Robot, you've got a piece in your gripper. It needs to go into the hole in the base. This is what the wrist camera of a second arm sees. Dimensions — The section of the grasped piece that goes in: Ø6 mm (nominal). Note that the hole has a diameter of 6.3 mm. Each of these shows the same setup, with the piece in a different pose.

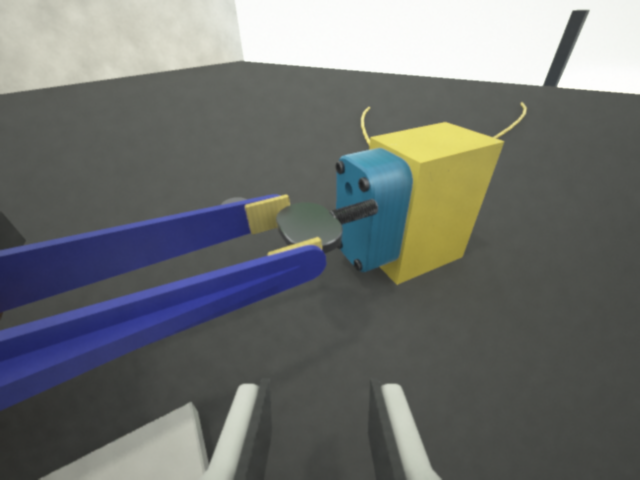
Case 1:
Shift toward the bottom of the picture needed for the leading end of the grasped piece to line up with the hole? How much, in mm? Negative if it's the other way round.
-9.1

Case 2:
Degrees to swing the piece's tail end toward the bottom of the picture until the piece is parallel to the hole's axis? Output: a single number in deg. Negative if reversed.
0.0

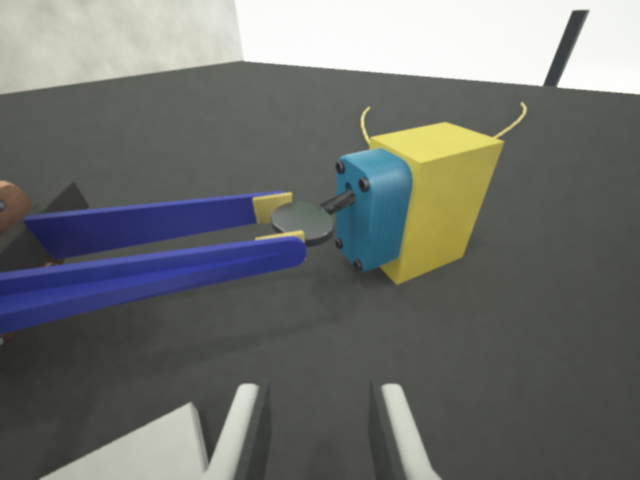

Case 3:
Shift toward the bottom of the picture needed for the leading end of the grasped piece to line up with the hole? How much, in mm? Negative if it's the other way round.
-3.0

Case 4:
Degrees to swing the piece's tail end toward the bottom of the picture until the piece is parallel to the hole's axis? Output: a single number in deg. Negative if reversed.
-9.5

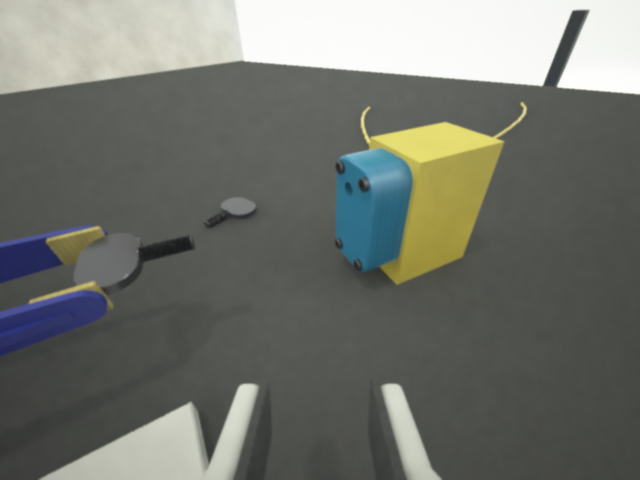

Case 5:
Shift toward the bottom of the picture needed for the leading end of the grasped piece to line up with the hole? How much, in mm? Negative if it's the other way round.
-3.7

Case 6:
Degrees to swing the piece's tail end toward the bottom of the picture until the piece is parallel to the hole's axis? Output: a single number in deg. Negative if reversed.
2.2
